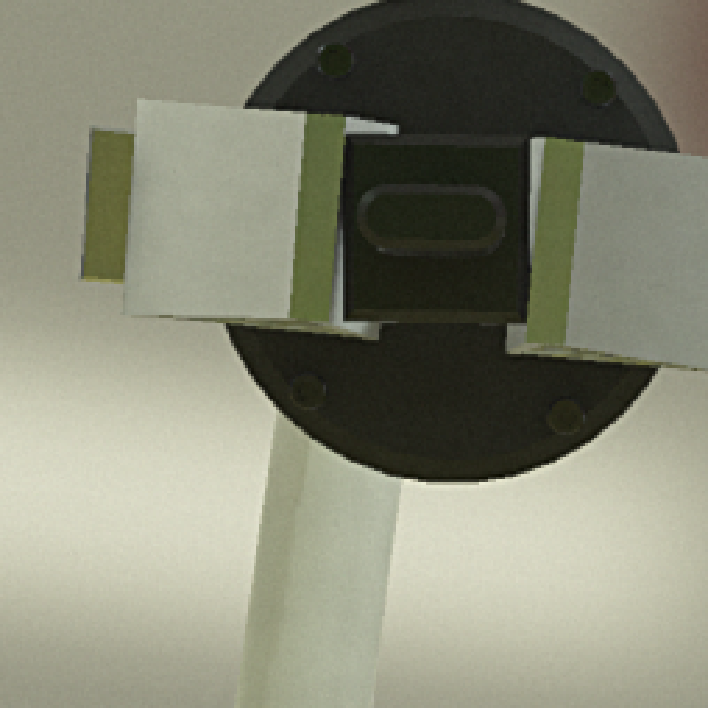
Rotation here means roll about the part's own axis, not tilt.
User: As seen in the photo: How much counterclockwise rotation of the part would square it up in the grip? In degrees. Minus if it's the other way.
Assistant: -5

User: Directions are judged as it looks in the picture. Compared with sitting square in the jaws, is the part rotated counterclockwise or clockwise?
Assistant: counterclockwise

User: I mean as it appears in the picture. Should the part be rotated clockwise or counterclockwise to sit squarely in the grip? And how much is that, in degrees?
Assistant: clockwise, 5°
